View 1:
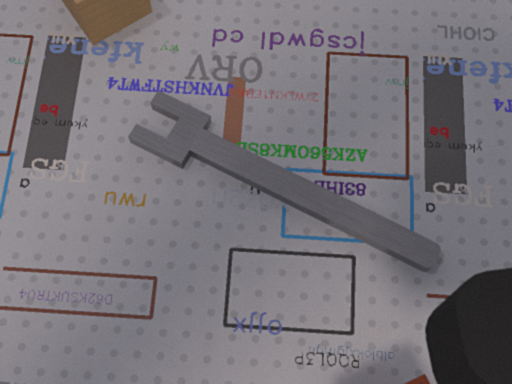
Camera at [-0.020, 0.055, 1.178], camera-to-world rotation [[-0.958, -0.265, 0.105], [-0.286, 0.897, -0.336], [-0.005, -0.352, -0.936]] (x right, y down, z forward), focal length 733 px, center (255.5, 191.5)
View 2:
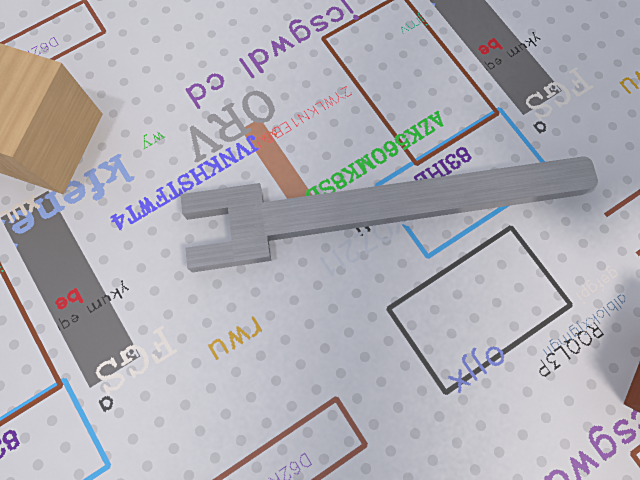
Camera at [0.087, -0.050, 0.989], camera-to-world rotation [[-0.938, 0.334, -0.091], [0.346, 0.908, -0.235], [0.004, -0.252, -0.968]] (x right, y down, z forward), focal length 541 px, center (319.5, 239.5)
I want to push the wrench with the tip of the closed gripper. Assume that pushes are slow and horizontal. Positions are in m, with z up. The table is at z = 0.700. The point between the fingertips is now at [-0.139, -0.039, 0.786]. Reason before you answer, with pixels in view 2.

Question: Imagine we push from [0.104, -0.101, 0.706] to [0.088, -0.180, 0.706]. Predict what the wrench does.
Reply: Center of mass: [372, 206]
Path: [253, 298] to [236, 158]
Looking along the push, its line passes 0.071 m left of the center of mass.
Pushing on the left turns it clockwise.
Answer: It slides, and turns clockwise by about 30° (seen from above).
